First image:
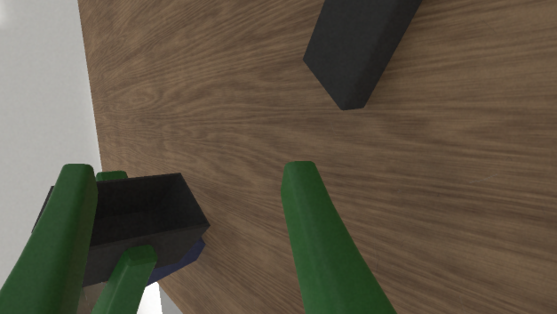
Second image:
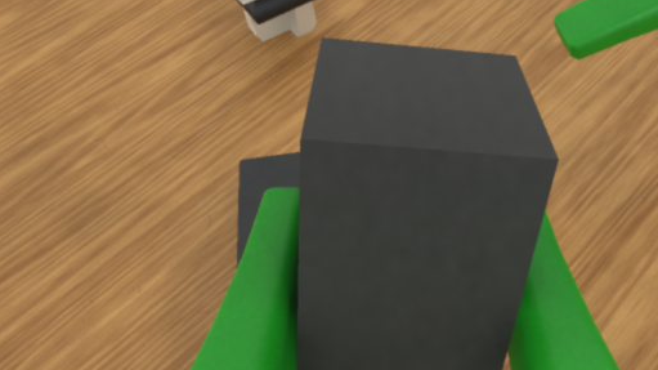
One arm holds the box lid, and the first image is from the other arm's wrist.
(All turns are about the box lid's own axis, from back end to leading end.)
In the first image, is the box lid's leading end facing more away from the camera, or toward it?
toward
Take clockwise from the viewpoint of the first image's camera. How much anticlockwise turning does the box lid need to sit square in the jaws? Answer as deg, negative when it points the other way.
-6
